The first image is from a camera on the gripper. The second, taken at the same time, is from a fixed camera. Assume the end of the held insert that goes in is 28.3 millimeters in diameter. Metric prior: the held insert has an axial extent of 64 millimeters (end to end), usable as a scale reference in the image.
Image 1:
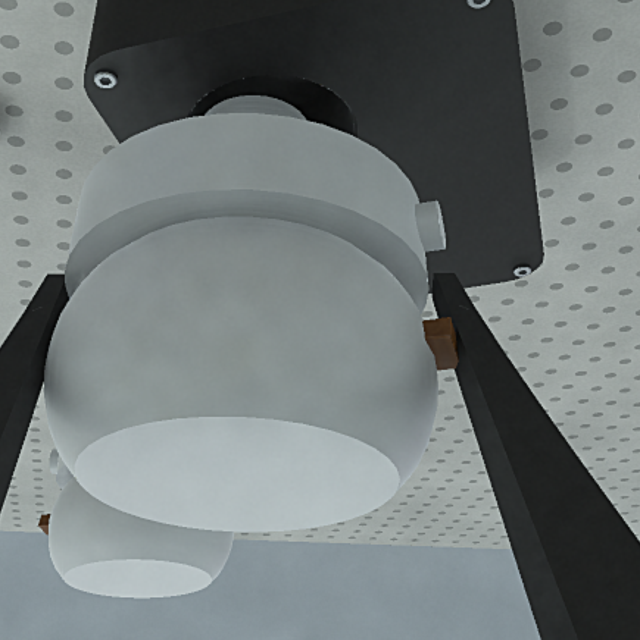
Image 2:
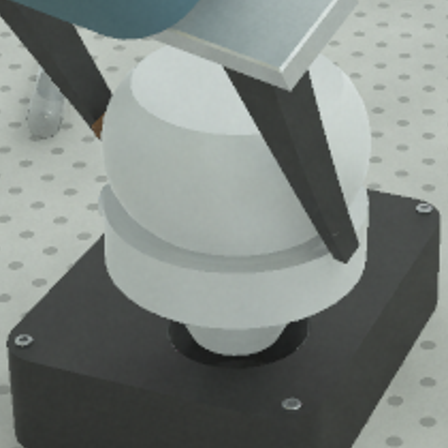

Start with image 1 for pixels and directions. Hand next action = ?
Swing the held insert's tail end 2° to the right, pivoting on its tip. Move the held insert 3.0 mm to the right and 4.4 mm away from the viewer. Then guide it straight in.
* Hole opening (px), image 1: (271, 134)
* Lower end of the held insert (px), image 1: (255, 132)
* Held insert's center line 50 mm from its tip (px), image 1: (242, 386)
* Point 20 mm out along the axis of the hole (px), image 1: (272, 220)
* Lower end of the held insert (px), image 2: (235, 328)
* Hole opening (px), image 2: (238, 326)
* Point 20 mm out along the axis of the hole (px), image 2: (236, 252)
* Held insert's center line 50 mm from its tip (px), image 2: (237, 138)
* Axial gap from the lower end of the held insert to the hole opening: 3.0 mm
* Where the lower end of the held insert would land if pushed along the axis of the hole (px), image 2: (236, 339)
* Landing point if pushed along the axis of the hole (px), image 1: (255, 119)
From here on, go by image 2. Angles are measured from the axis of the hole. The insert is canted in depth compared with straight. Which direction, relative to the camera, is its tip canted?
Away from the camera
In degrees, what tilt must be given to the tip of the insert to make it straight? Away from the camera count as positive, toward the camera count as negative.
-2°
